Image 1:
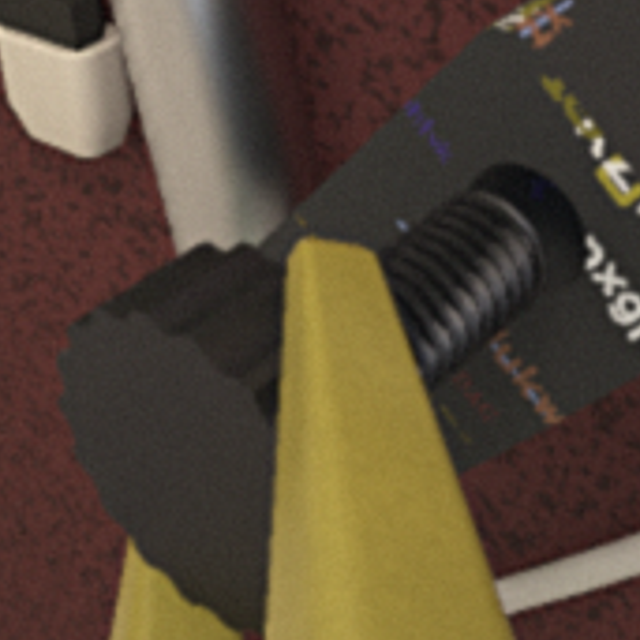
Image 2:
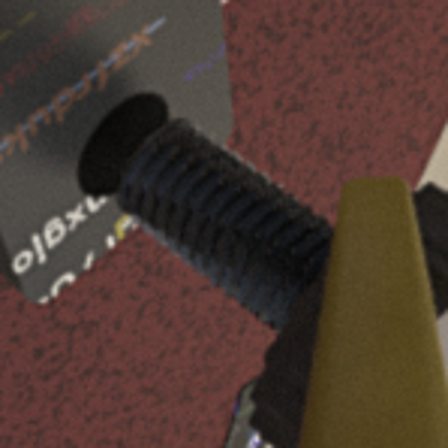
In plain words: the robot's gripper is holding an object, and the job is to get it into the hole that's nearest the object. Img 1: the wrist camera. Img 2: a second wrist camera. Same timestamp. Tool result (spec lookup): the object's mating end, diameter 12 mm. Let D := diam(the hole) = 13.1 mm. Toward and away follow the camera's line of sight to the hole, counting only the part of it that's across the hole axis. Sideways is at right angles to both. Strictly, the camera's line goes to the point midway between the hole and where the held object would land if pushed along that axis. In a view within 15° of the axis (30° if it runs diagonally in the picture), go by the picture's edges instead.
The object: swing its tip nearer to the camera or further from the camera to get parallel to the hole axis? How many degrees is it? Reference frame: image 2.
0°
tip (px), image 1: x=495, y=248
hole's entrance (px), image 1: x=525, y=229
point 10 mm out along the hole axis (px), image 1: x=457, y=284
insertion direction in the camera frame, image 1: [0.72, -0.35, 0.60]
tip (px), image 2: x=155, y=165
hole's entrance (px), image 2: x=124, y=146
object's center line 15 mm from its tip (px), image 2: x=263, y=247
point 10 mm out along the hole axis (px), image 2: x=192, y=199
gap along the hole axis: 4.2 mm
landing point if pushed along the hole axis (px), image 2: x=127, y=143
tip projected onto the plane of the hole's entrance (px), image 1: x=522, y=226
